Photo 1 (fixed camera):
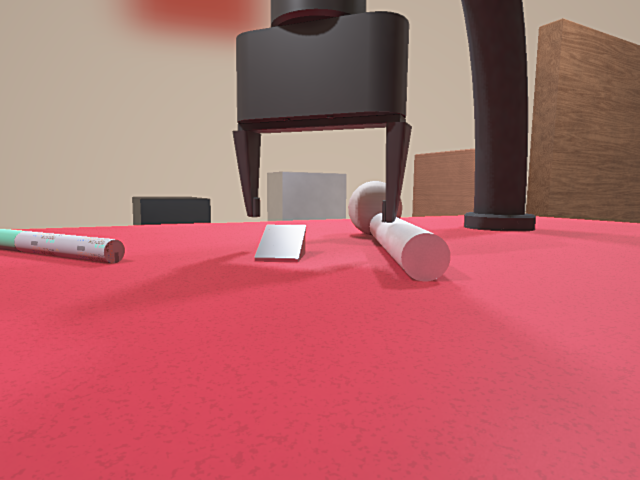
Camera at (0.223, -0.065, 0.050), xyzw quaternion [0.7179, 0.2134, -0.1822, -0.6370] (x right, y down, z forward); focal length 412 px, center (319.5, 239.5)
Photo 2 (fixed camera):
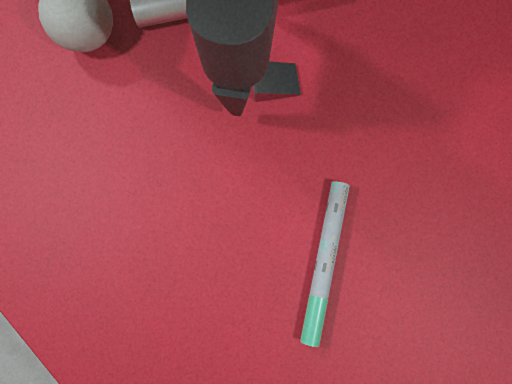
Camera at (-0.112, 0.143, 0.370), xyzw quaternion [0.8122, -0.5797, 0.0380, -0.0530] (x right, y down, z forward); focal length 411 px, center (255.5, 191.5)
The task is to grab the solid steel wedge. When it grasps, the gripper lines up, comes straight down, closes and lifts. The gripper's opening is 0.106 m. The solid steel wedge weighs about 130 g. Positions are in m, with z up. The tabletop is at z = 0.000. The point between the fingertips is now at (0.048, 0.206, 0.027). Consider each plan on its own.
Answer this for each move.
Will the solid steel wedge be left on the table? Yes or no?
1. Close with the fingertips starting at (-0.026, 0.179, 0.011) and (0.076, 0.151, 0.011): Yes
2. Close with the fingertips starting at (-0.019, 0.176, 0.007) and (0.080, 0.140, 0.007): Yes
